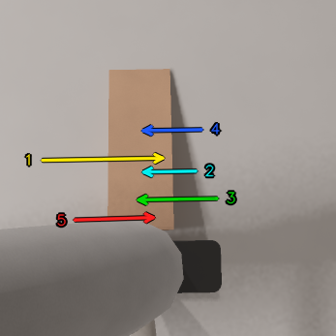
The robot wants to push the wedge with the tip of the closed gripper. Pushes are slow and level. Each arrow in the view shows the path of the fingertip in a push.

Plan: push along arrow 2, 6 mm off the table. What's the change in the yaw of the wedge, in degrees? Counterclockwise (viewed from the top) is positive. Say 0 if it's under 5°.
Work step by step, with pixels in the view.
The push goes from (195, 171) to (143, 172).
In the view, it goes mostly left.
The center of mass is at (140, 170).
The push's line passes through the center of mass.
Pushing left, through the center of mass, slides it with almost no turn.
Answer: 0
